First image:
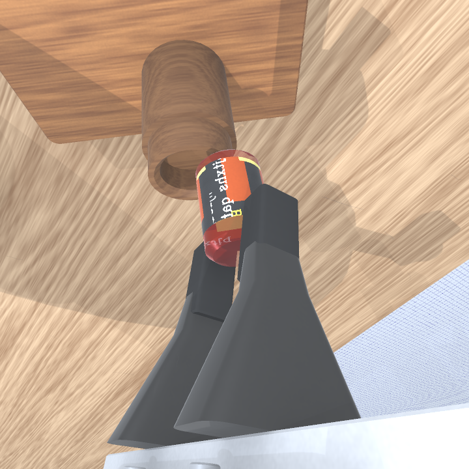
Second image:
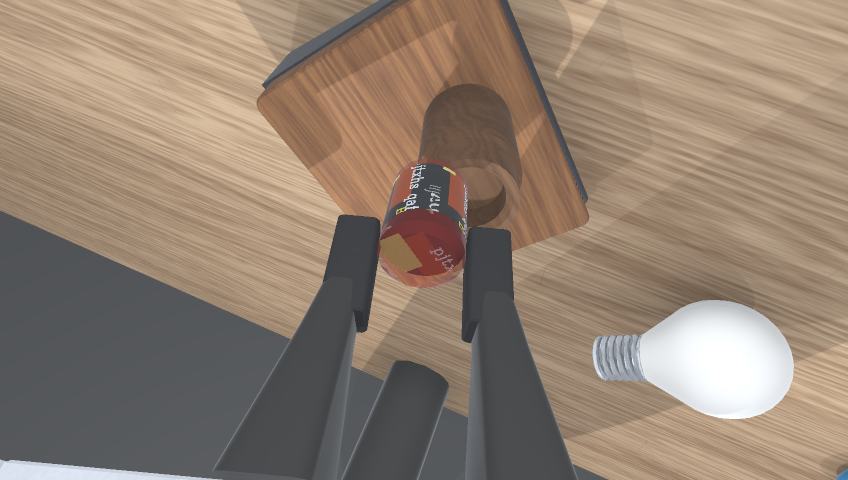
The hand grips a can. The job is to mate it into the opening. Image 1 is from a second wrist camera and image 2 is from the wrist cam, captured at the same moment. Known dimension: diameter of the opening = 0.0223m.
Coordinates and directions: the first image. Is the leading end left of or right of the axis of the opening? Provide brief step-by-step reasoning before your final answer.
Leading end at (227, 167), opening at (192, 175)
Gap along the axis ≈ 3.6 mm
Pushed straight in, it lands at (225, 159)
Its miss has a component of 34.9 px right
Scale that way ≈ 2.94 px/mm
Offset = 34.9 / 2.94 = 11.9 mm
Final answer: Right
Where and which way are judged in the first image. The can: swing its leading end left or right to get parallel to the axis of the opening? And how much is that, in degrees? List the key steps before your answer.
Leading end at (227, 167)
20 mm back along its center line: (236, 218)
If it were straight, that would be at (234, 219)
The difference has a component of 1.9 px right
At about 3.3 px/mm, that's 1.9 / 3.3 = 0.6 mm
Its rear end leans asin(0.6 / 20) = 2° that way, so its leading end points left
Final answer: Right, 2 degrees
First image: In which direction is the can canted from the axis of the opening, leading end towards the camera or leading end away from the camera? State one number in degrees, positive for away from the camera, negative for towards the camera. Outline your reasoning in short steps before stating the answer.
If it were straight, the can would be seen about 51° from end-on
It's seen about 51° from end-on
Its rear end leans 51 - 51 = 0°
Final answer: 0
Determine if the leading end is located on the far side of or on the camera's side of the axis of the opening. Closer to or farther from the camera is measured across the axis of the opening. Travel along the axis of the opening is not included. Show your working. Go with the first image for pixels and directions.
The first image: leading end at (227, 167), opening at (192, 175)
The second image: leading end at (430, 187), opening at (469, 202)
Let g be the gap along the axis, d the offset away from the first image's camera, and s the offset to the right in the first image
s ≈ 11.9 mm
In the first image it looks -1.9 mm out along the axis: 0.79 g + 0.61 d - 0.04 s = -1.9
In the second image it looks -10.9 mm across the axis (right is positive): 0.93 d - 0.38 s = -10.9
Solving: g = 3.5 mm, d = -6.9 mm
Final answer: Camera's side
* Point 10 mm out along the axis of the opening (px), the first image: (194, 199)
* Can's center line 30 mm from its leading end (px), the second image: (420, 256)
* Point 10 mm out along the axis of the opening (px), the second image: (470, 222)
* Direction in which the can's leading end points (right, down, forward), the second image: [0.09, -0.63, 0.77]
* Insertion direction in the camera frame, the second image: [0.06, -0.65, 0.76]
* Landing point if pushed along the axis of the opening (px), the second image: (431, 180)
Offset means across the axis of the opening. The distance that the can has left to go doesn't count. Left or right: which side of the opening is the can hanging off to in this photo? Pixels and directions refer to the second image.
left
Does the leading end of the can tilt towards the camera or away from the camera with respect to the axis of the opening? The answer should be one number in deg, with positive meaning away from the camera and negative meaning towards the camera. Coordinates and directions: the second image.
+1
